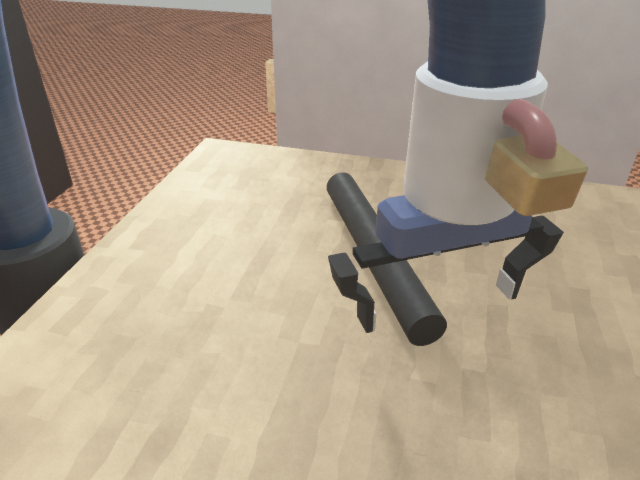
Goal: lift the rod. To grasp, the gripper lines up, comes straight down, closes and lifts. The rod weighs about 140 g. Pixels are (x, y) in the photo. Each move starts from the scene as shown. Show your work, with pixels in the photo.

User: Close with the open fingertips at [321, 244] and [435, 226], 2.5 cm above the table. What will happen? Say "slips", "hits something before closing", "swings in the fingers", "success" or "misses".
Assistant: Way in: clear.
The fingers overlap it by 0.5 cm from their tips.
They meet a corner or a slope.
That's too steep for friction to hold.
Answer: slips

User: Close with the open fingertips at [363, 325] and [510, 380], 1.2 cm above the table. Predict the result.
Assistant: Way in: clear.
The fingers overlap it by 1.3 cm from their tips.
They only catch its edge, so the first finger pushes it aside.
Answer: A finger catches its edge, and pushes it aside.

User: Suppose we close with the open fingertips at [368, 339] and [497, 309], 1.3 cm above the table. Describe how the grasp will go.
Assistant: Way in: clear.
The fingers overlap it by 1.7 cm from their tips.
Width at the pads: 2.9 cm
Once gripped, the pads press on it head-on.
Weight: about 140 g
Center of mass: [375, 244], 10.3 cm horizontally from the middle of where it's gripped
The pads can hold that.
Answer: It's held firmly, and lifts cleanly.

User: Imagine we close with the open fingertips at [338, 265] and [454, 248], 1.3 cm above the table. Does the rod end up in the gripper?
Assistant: Way in: clear.
The fingers overlap it by 1.7 cm from their tips.
Width at the pads: 3.0 cm
Once gripped, the pads press on it head-on.
Weight: about 140 g
Center of mass: [375, 244], 1.9 cm horizontally from the middle of where it's gripped
The pads can hold that.
Answer: Yes

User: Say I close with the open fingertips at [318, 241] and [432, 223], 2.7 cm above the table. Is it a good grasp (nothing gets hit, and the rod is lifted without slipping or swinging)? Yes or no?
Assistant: Way in: clear.
The fingers overlap it by 0.3 cm from their tips.
They meet a corner or a slope.
That's too steep for friction to hold.
Answer: No

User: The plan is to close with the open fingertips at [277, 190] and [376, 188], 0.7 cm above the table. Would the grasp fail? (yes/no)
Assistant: Way in: clear.
The fingers overlap it by 2.3 cm from their tips.
They only catch its edge, so the first finger pushes it aside.
Answer: yes
